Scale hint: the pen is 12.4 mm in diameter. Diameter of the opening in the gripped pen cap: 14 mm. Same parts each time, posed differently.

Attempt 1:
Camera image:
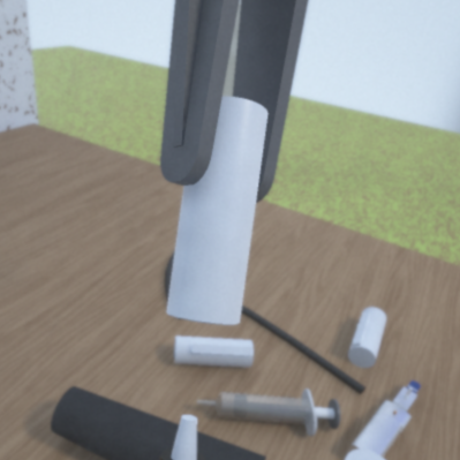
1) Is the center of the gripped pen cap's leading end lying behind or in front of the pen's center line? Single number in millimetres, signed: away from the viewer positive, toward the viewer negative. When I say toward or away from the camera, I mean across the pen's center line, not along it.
0
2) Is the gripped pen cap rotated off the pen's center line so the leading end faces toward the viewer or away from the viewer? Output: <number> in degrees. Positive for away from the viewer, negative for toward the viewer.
0.0
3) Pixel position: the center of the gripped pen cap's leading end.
(202, 318)

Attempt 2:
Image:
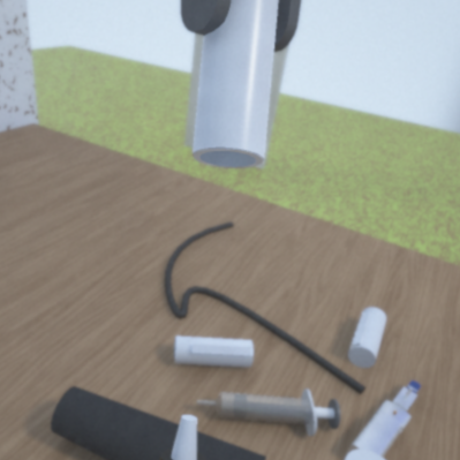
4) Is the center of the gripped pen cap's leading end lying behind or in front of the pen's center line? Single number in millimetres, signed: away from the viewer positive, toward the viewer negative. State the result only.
+2
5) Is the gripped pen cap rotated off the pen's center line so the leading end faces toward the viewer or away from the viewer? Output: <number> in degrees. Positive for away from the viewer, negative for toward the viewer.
-1.4
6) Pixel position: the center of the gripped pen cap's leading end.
(227, 159)

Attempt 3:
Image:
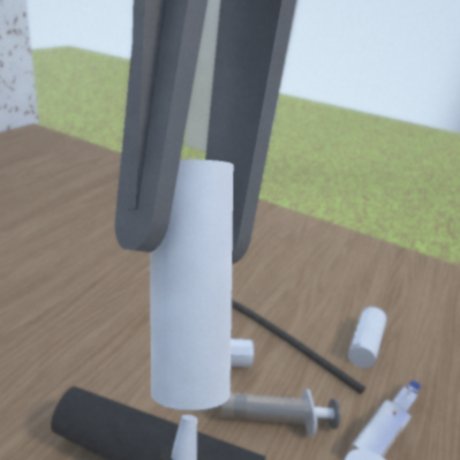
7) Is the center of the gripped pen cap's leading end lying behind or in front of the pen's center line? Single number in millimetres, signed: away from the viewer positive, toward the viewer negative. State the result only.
-7
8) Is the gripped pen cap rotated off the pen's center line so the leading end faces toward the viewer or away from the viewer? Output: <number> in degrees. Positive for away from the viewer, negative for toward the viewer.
+6.2
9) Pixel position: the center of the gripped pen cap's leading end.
(190, 393)

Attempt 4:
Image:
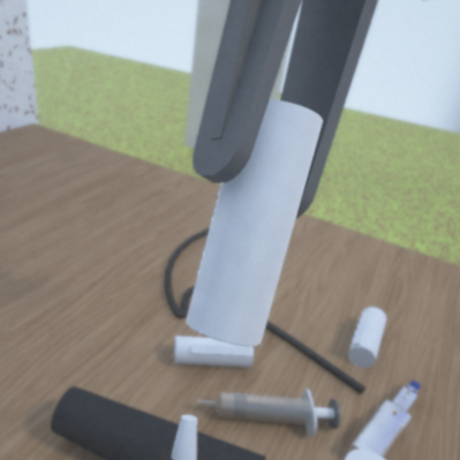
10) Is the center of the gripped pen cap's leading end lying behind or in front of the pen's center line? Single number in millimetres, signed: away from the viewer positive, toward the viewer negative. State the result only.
-4
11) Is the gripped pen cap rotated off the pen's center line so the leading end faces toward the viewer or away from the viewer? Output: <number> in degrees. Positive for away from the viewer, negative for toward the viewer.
+5.2
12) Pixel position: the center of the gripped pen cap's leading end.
(222, 332)

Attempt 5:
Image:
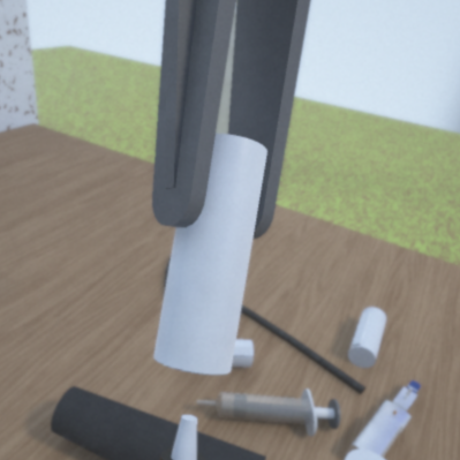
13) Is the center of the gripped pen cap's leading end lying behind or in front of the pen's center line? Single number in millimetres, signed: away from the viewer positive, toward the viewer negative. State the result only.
-6
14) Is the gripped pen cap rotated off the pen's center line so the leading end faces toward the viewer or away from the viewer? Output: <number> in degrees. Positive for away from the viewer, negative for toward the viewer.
-1.7
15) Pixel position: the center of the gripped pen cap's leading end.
(191, 364)

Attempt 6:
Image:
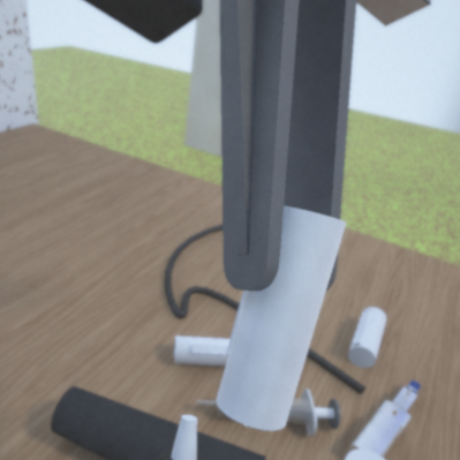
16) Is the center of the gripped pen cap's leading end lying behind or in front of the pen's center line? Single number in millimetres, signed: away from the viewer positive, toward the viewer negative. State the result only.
+5
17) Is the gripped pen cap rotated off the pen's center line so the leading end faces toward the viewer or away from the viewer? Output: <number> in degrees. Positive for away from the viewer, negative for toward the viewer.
+5.8
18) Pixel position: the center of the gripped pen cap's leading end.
(250, 411)

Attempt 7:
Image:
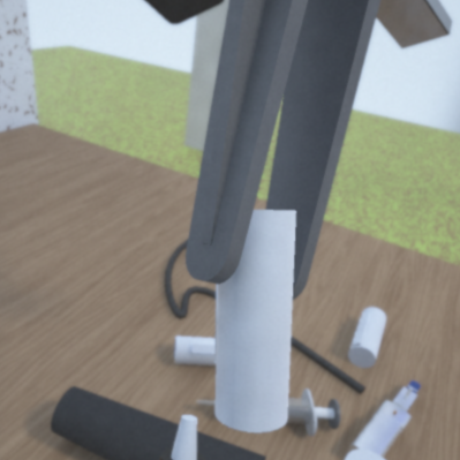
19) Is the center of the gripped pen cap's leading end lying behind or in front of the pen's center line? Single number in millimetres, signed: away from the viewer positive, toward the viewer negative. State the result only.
+5
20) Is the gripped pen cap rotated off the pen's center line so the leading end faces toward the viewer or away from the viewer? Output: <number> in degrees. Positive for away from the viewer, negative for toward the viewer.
+7.4
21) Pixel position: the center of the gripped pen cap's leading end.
(250, 415)

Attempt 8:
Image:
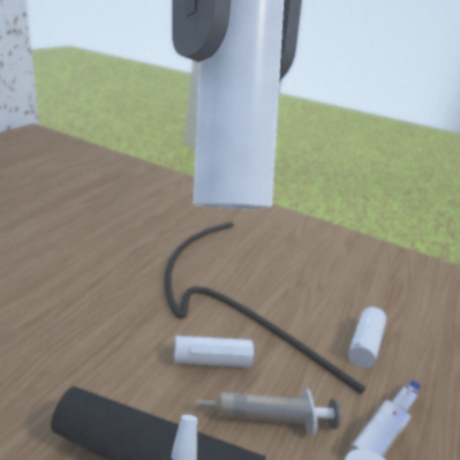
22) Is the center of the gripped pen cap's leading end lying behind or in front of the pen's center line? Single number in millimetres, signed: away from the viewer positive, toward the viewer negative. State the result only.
-6
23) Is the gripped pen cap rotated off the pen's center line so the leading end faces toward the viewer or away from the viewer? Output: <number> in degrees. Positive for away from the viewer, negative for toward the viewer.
+5.0
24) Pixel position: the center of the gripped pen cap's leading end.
(232, 206)
